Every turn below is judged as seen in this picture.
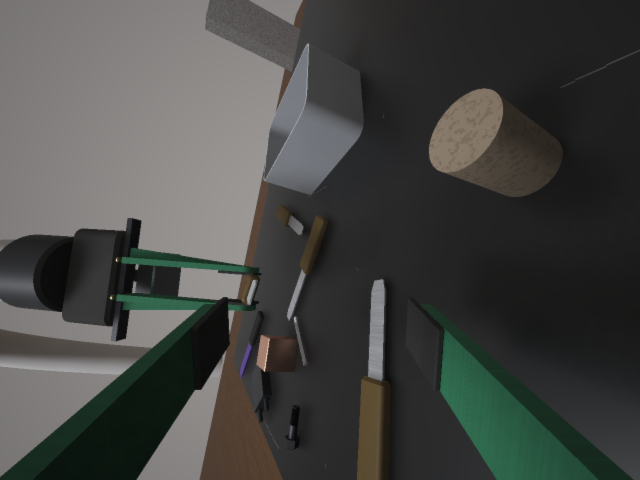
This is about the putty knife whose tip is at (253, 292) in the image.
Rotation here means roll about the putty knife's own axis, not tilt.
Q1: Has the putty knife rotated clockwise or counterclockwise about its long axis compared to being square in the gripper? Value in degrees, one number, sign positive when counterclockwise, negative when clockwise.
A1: -13

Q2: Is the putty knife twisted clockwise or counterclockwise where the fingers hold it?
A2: Clockwise
